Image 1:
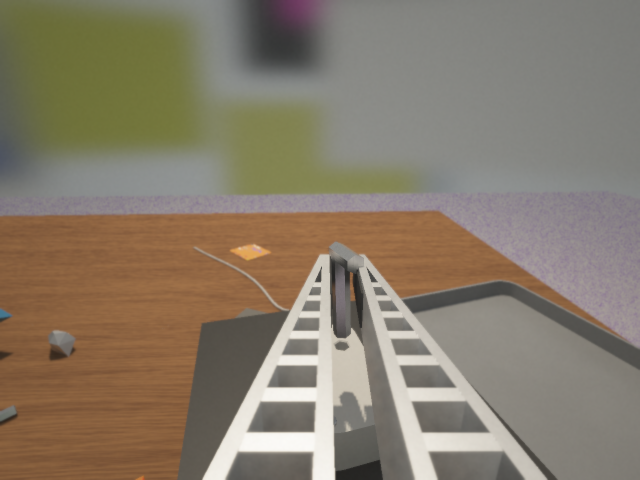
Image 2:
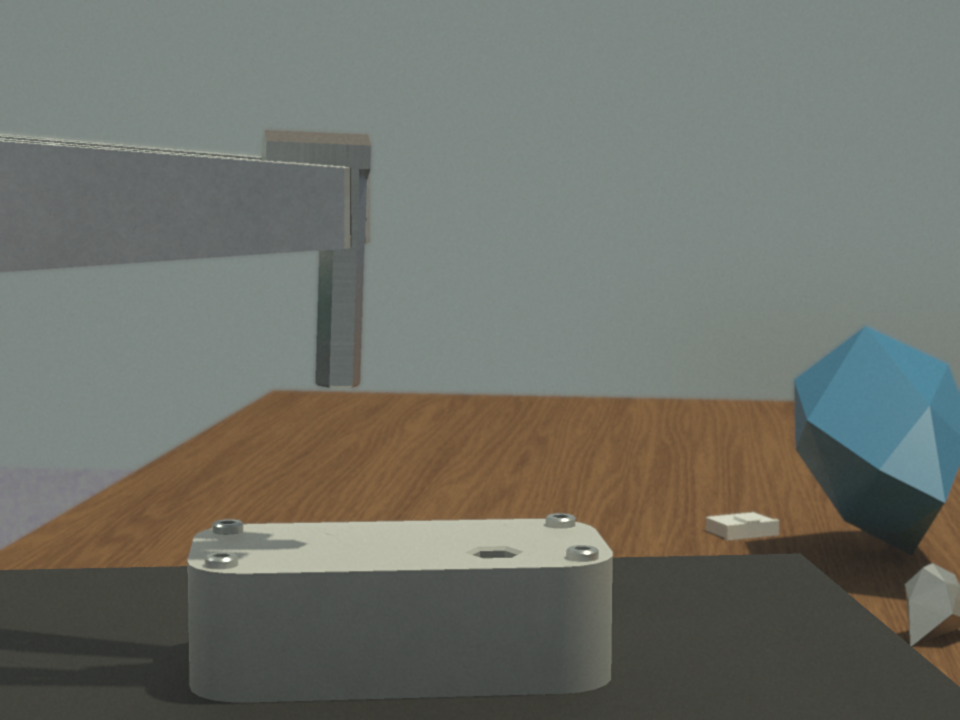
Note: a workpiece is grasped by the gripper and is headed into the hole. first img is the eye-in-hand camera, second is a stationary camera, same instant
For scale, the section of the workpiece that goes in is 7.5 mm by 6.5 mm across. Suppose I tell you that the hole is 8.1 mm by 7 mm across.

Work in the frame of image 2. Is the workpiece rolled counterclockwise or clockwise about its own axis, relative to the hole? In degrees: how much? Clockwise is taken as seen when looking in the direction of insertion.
counterclockwise, 8 deg

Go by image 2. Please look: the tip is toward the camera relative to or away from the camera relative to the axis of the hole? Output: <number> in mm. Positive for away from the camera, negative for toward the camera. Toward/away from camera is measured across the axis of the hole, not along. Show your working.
Image 2: tip at (337, 386), hole at (494, 552)
Image 1: tip at (342, 334), hole at (341, 345)
Let g be the gap along the axis, d the offset away from image 2's camera, and s the offset to the right in image 2
s ≈ -25.4 mm
In image 2 it looks 26.7 mm out along the axis: 0.97 g + 0.23 d + 0.01 s = 26.7
In image 1 it looks 0.0 mm across the axis (right is positive): -0.97 d - 0.26 s = 0.0
Solving: g = 26.2 mm, d = 6.8 mm
Final answer: 6.8

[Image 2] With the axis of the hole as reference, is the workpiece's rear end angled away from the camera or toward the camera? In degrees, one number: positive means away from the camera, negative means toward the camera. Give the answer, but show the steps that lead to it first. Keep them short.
If it were straight, the workpiece would be seen about 82° from end-on
It's seen about 84° from end-on
Its rear end leans 84 - 82 = 2° away from the camera, so its tip points toward the camera
Final answer: 2
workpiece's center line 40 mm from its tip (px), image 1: (339, 246)
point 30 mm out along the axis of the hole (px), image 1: (342, 295)
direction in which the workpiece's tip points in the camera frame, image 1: [0.03, 0.95, 0.30]
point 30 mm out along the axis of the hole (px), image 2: (495, 368)
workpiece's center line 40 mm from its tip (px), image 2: (345, 139)
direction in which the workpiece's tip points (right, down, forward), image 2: [-0.04, 1.00, 0.09]
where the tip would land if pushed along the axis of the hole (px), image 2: (338, 543)
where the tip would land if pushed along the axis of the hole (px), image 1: (341, 382)

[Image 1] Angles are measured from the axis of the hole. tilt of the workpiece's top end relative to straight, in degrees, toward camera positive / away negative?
-2°

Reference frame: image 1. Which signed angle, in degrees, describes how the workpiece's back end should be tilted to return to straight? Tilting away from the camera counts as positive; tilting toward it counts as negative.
-2°

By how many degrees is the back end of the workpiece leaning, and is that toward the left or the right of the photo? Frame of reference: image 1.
2°, toward the left.

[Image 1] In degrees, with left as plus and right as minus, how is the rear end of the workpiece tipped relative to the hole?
+2°
